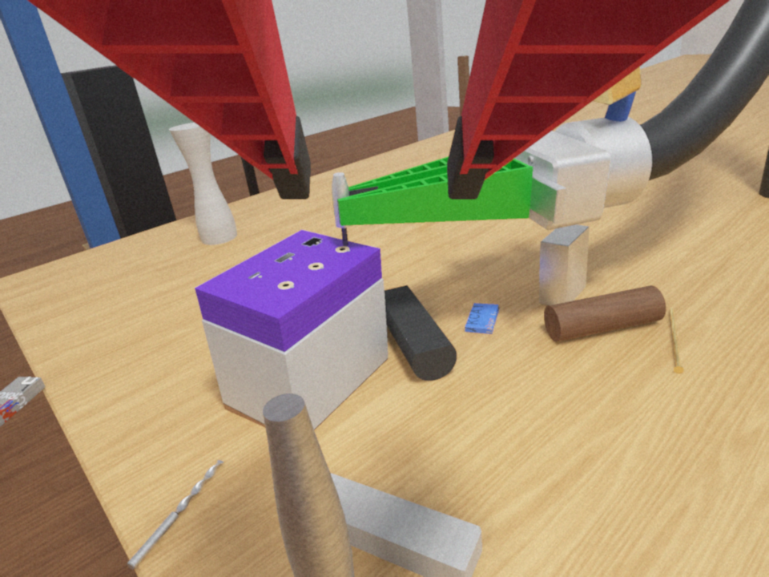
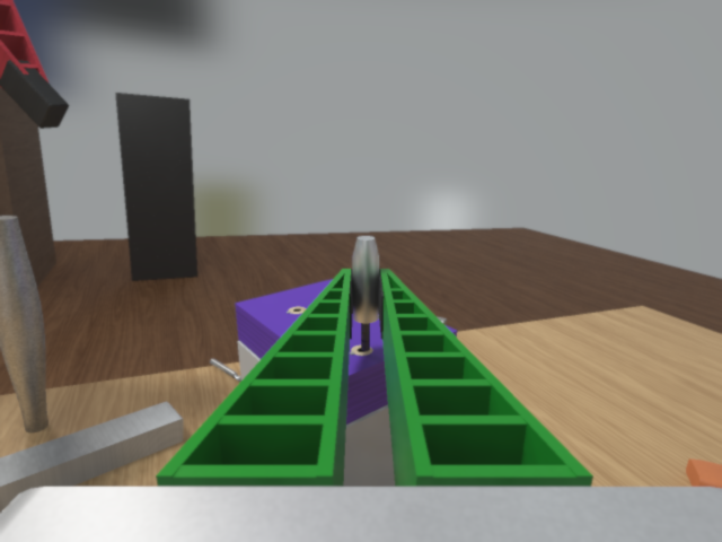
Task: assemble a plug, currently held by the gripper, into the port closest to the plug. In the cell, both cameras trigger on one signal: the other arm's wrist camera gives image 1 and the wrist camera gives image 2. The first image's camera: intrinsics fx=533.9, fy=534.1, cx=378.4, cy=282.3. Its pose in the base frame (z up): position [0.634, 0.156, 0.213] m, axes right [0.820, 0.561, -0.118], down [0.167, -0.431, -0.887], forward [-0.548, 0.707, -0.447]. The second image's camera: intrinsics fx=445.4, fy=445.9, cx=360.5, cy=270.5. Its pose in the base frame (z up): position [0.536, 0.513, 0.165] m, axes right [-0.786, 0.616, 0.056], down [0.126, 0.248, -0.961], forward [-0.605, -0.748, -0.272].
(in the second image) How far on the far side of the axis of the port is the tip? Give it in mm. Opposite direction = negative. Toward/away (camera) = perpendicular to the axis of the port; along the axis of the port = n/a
-2.6
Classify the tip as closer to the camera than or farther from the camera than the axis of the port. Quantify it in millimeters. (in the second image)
2.6 mm closer
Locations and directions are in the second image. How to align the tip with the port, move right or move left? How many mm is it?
1.4 mm left
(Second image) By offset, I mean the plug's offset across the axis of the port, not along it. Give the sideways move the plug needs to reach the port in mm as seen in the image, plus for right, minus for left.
-1.4 mm
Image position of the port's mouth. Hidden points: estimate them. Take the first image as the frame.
(342, 249)
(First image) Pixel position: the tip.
(345, 245)
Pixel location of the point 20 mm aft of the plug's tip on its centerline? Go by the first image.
(342, 215)
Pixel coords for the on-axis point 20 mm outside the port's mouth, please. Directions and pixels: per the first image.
(339, 219)
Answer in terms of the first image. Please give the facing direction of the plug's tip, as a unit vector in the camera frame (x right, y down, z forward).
[0.06, 0.87, 0.48]
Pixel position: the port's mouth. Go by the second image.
(361, 350)
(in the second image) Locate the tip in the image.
(365, 350)
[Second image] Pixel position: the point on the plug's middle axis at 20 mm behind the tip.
(365, 303)
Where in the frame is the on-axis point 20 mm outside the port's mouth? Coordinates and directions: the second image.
(362, 304)
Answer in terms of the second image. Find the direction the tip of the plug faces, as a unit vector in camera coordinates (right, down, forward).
[0.00, 0.95, 0.31]
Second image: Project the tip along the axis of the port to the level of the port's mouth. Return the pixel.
(365, 353)
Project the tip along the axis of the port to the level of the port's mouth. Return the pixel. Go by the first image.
(345, 247)
